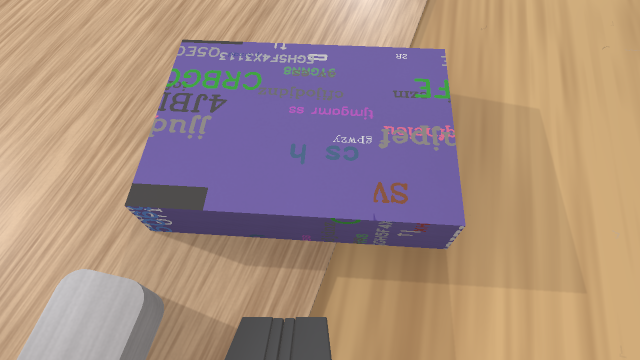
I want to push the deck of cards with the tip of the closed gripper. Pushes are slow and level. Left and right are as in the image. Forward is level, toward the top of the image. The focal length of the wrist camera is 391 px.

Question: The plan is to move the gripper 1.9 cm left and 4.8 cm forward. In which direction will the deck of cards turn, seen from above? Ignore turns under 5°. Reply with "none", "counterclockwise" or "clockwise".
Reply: clockwise
